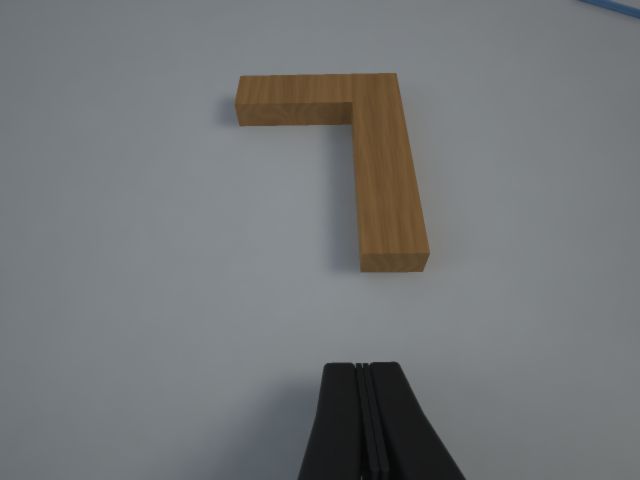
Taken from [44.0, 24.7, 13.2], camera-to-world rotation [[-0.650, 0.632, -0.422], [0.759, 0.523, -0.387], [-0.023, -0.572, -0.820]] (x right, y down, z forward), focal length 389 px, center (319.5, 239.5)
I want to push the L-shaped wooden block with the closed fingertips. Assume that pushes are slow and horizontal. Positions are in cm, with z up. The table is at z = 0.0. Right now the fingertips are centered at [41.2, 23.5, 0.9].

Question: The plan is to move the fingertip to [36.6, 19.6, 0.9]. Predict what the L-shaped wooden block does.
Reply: It slides along with almost no turn.

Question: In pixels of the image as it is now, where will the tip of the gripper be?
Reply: [353, 230]

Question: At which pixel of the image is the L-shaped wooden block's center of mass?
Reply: [349, 136]

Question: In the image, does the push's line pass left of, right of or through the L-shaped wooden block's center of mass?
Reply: Through it

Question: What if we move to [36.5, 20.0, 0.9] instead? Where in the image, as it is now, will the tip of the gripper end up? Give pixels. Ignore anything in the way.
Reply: [362, 235]
